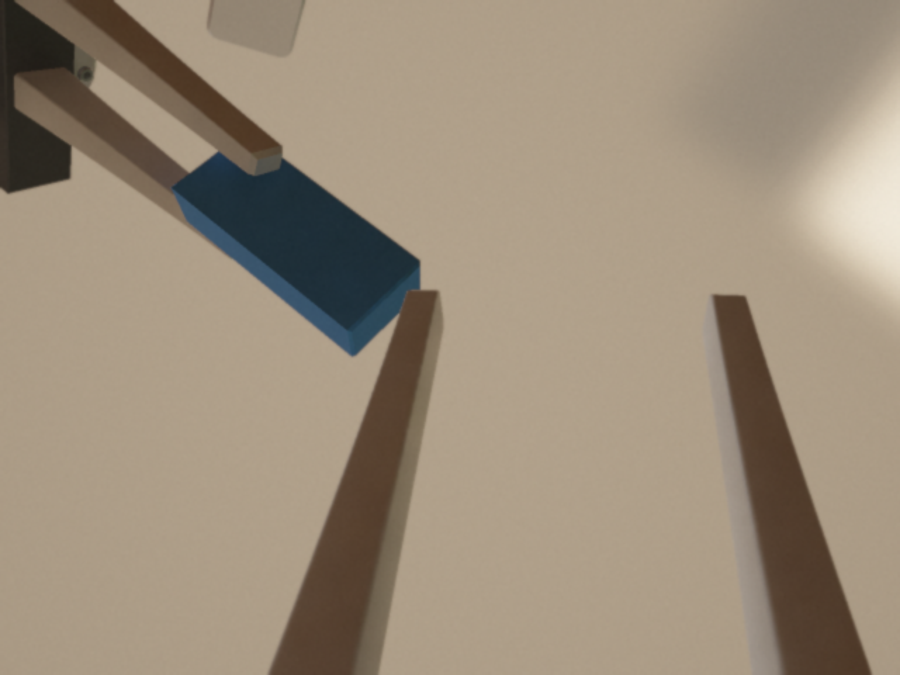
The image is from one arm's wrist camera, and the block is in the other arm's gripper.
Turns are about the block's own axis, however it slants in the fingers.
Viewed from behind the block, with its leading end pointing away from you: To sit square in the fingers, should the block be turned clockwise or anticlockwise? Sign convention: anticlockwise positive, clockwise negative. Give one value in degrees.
28

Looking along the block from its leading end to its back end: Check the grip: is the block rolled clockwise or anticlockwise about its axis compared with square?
anticlockwise

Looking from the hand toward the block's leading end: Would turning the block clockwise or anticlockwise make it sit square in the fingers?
anticlockwise

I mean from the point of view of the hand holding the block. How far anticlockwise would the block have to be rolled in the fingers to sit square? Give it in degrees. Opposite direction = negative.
28
